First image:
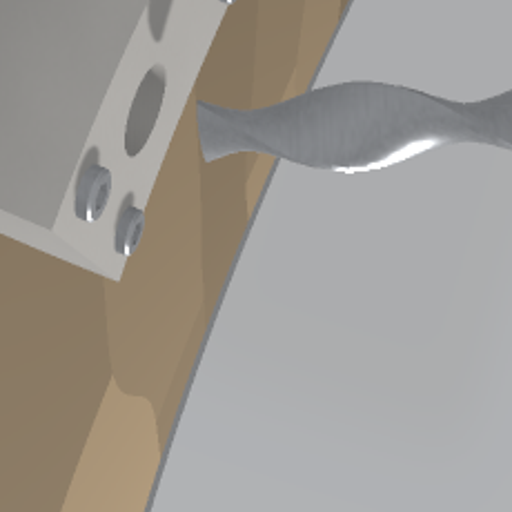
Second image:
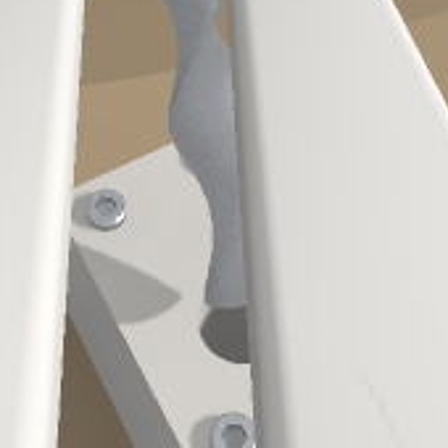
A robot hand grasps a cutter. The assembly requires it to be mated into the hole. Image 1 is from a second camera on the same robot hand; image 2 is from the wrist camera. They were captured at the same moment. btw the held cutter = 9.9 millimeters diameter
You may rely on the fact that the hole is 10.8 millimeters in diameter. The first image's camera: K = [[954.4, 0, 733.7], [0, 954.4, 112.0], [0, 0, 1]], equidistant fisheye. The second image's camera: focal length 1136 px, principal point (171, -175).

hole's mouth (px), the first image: (145, 109)
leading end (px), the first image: (202, 131)
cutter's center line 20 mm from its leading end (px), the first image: (381, 125)
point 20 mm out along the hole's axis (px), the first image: (310, 169)
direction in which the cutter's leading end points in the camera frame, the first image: [-0.91, 0.03, -0.41]
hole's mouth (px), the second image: (241, 320)
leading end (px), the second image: (243, 291)
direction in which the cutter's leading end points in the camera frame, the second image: [0.17, 0.92, 0.34]
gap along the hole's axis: 7.2 mm
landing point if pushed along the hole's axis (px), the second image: (241, 321)
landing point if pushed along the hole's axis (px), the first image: (145, 110)
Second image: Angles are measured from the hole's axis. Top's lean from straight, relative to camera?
17.5° away from the camera.
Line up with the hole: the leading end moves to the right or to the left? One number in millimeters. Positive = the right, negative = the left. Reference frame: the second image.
0.0
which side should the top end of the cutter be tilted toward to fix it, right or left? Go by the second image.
right
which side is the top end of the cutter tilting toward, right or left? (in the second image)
left
